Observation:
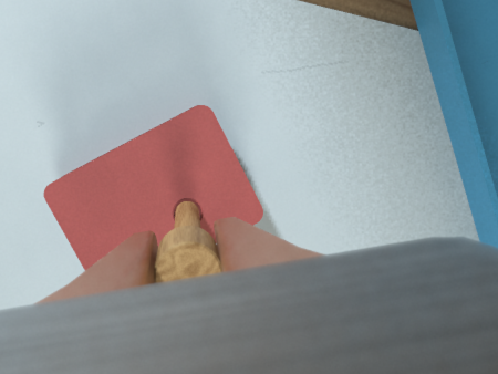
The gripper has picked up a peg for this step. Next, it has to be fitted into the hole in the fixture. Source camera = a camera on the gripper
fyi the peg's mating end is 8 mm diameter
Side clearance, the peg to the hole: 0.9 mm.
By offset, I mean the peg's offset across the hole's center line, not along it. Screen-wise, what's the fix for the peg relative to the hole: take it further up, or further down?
Take it further down on the screen.
